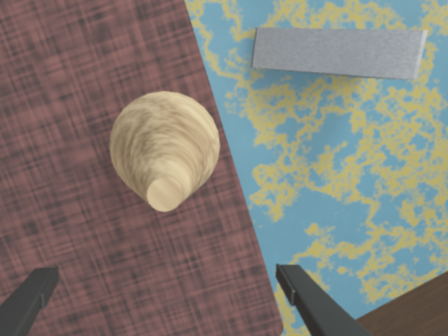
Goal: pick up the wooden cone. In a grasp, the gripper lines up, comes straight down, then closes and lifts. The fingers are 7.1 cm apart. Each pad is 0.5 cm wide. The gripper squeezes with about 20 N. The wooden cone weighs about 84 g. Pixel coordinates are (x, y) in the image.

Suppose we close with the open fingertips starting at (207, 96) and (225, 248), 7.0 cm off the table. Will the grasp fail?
Yes.
